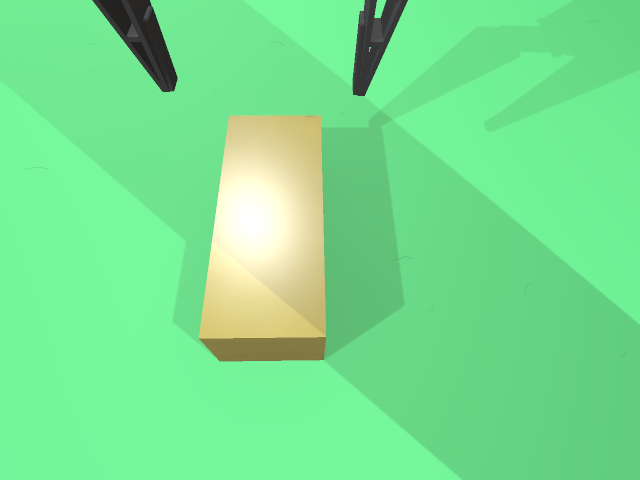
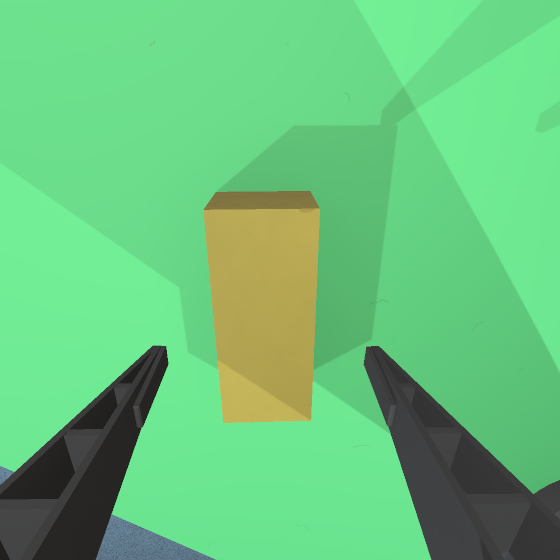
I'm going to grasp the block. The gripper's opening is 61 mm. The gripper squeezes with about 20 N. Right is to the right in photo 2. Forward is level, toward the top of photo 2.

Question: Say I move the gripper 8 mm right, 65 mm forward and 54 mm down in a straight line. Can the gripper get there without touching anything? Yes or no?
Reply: Yes
